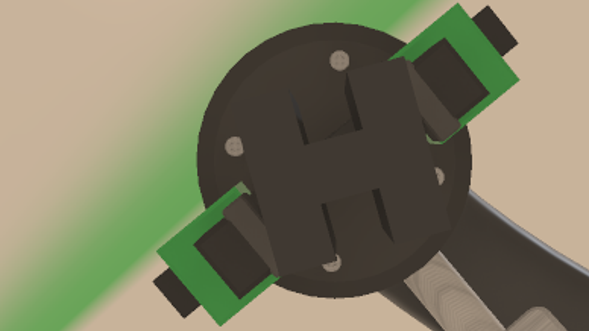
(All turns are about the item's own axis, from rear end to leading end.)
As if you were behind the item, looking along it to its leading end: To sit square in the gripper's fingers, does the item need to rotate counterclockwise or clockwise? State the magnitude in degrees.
clockwise, 24 degrees

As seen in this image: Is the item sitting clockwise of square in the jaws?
yes
